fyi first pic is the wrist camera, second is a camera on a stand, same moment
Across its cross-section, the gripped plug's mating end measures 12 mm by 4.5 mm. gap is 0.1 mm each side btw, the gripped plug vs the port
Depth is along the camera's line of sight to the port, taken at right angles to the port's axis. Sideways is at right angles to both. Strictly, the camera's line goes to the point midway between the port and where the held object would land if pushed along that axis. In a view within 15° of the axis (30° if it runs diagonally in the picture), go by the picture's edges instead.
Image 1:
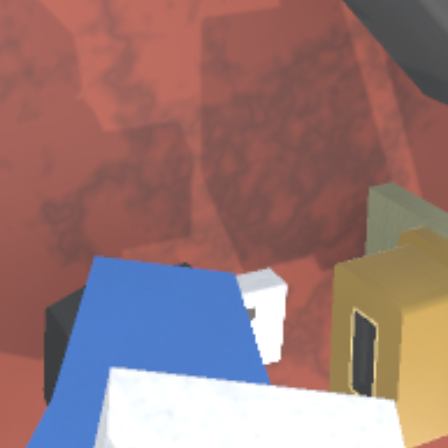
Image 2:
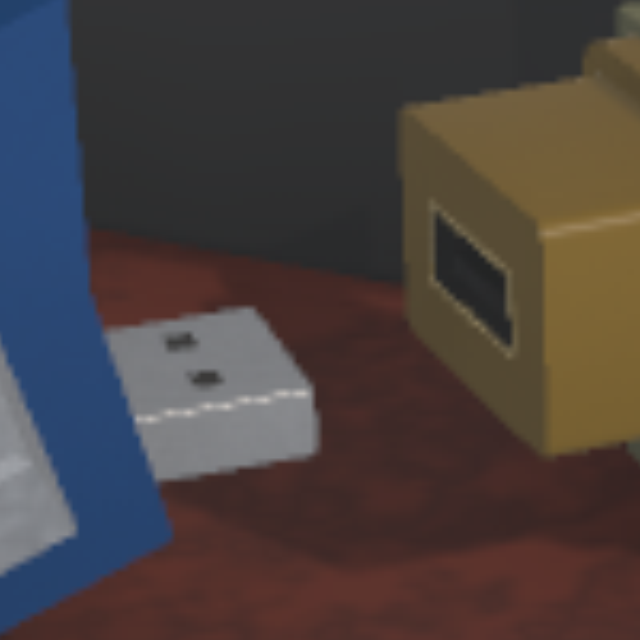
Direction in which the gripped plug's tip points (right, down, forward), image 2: [0.95, -0.13, 0.29]
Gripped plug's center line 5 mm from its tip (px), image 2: [205, 392]
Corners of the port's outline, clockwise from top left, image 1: [354, 309], [376, 326], [372, 405], [350, 387]
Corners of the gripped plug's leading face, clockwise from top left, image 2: [254, 304], [315, 387], [317, 456], [256, 371]
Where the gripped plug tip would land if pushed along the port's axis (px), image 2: [439, 350]
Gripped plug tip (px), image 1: [275, 313]
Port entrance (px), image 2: [471, 278]
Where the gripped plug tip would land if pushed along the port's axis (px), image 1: [334, 297]
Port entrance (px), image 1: [363, 357]
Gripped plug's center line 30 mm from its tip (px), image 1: [74, 364]

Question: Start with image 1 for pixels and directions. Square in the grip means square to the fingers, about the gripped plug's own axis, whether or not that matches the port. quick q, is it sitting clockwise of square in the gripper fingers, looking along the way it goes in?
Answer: no

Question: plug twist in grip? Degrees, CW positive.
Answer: -18°
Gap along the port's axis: 10 mm
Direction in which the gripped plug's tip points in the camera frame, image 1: [0.90, -0.08, 0.43]
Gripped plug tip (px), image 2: [285, 379]

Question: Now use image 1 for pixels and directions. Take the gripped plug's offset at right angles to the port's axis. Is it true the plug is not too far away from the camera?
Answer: No

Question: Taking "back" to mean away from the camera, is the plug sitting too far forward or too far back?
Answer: too far back
